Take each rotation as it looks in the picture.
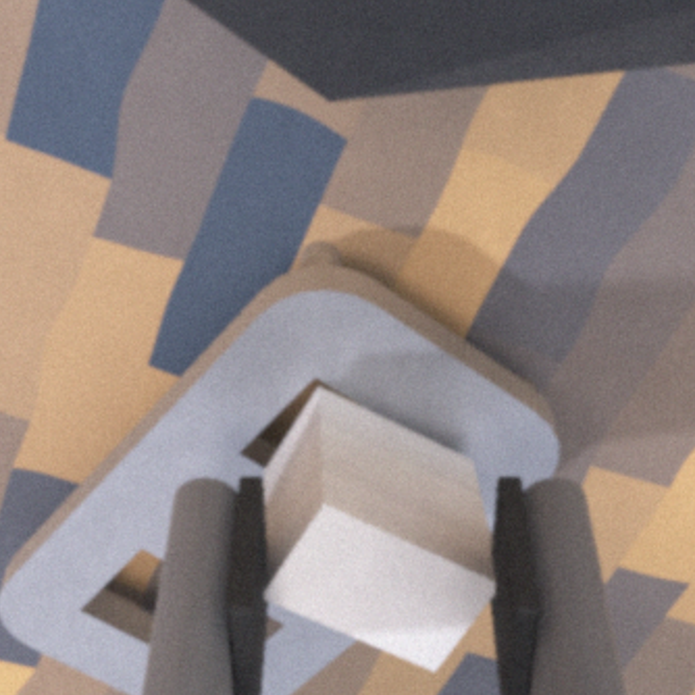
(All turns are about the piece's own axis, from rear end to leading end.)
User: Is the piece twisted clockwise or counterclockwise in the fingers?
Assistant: clockwise

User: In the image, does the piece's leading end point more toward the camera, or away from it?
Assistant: away

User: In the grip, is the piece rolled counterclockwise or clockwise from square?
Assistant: clockwise
